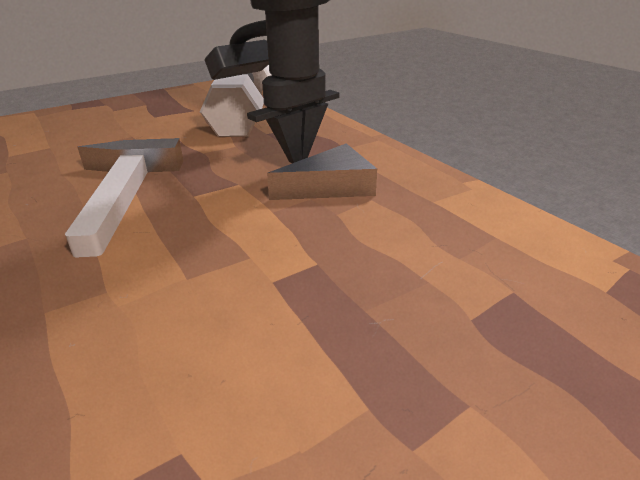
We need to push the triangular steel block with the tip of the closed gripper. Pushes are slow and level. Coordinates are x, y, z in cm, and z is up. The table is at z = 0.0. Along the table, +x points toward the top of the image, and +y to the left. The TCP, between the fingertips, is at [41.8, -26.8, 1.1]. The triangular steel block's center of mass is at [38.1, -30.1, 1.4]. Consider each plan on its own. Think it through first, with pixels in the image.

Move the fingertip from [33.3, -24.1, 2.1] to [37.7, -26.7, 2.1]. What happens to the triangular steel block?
Center of mass: [331, 174]
Path: [263, 192] to [294, 170]
Looking along the push, its line passes 2.8 cm left of the center of mass.
Pushing on the left turns it clockwise.
Answer: It slides, and turns clockwise by about 30° (seen from above).

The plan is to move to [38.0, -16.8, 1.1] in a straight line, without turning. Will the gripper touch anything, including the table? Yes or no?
Path of the gripper's tip: [298, 161] to [194, 179]
Height above the table: 1.1 cm to 1.1 cm
Nothing is in the way.
Answer: No

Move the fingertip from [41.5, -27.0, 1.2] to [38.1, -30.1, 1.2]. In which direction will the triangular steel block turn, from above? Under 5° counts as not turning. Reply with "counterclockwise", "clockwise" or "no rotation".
Center of mass: [331, 174]
Path: [300, 162] to [330, 176]
The line of the push goes through the center of mass.
That leaves almost no lever to turn it.
Answer: no rotation

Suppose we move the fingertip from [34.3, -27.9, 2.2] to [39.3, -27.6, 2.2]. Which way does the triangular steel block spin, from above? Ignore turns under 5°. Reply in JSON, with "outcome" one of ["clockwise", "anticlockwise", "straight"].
Center of mass: [331, 174]
Path: [306, 185] to [304, 162]
Looking along the push, its line passes 2.5 cm left of the center of mass.
Pushing on the left turns it clockwise.
Answer: {"outcome": "clockwise"}

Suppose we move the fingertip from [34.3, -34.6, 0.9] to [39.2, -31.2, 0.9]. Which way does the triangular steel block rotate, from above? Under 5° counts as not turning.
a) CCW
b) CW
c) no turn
Center of mass: [331, 174]
Path: [380, 197] to [341, 174]
Looking along the push, its line passes 1.5 cm right of the center of mass.
Pushing on the right turns it counterclockwise.
Answer: a

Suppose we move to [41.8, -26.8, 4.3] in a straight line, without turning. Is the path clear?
Path of the gripper's tip: [298, 161] to [296, 132]
Height above the table: 1.1 cm to 4.3 cm
Nothing is in the way.
Answer: Yes.

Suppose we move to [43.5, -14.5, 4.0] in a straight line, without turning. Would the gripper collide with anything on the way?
Path of the gripper's tip: [298, 161] to [179, 131]
Height above the table: 1.1 cm to 4.0 cm
Nothing is in the way.
Answer: No.

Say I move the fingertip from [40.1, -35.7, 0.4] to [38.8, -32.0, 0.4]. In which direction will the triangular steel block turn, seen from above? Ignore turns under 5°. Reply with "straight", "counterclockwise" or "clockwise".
Center of mass: [331, 174]
Path: [385, 173] to [349, 180]
The line of the push goes through the center of mass.
That leaves almost no lever to turn it.
Answer: straight
